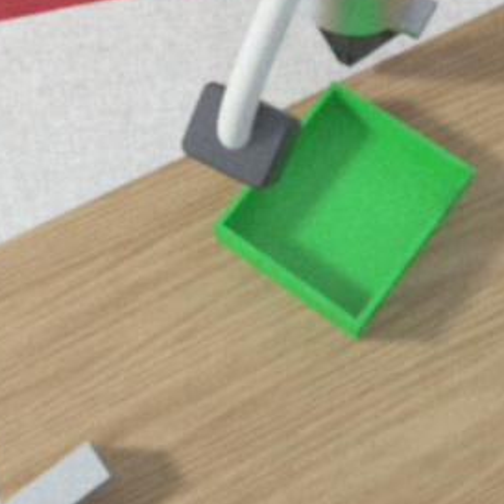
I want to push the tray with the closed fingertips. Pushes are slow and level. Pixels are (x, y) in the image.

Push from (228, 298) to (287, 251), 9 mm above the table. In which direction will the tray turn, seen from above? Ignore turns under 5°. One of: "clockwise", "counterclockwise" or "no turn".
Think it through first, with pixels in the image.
In the image, it goes mostly right.
The center of mass is at (343, 208).
The push's line passes through the center of mass.
Pushing right, through the center of mass, slides it with almost no turn.
Answer: no turn
